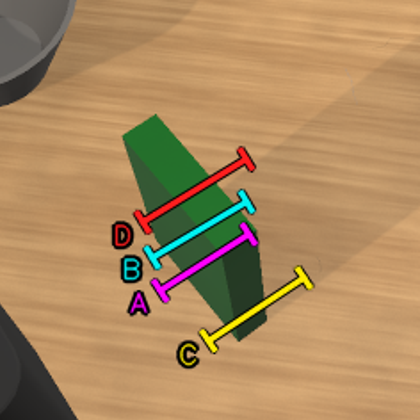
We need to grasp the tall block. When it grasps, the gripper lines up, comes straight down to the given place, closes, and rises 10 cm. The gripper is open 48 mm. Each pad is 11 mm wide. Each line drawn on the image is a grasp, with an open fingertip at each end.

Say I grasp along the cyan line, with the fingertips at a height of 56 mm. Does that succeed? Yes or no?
Yes
